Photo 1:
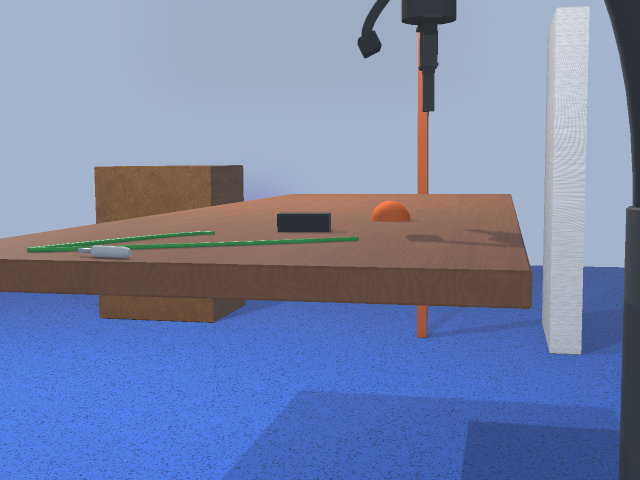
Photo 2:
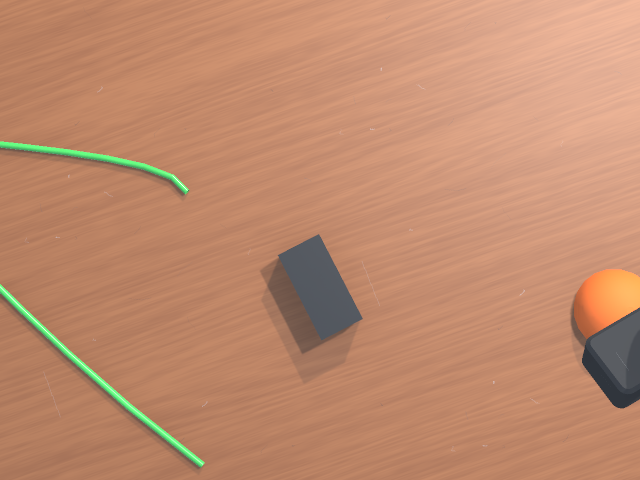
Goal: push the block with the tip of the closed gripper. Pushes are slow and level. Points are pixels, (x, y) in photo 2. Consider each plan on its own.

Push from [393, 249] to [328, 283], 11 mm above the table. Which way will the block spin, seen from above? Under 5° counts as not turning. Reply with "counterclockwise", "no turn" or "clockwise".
no turn

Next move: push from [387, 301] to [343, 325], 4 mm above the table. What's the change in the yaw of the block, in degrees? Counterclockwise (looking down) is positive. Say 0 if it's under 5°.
-26

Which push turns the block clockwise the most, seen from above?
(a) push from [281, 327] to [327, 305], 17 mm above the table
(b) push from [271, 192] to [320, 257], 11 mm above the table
(b)

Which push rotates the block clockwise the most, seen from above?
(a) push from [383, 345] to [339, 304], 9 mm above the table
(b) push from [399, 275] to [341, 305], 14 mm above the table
(b)

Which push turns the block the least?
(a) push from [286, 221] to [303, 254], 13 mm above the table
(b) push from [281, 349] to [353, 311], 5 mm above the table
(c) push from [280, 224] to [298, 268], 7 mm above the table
(a)

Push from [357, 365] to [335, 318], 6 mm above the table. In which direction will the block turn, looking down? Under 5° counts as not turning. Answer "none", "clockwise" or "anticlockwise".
none

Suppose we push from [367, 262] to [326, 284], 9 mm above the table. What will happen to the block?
It slides along with almost no turn.

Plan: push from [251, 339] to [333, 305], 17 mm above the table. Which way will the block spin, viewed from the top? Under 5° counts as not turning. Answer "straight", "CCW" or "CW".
CCW

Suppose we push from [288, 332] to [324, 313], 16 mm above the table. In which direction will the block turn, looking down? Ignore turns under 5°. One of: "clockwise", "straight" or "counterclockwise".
counterclockwise

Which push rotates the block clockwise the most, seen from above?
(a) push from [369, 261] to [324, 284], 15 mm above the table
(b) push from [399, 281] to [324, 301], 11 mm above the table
(b)
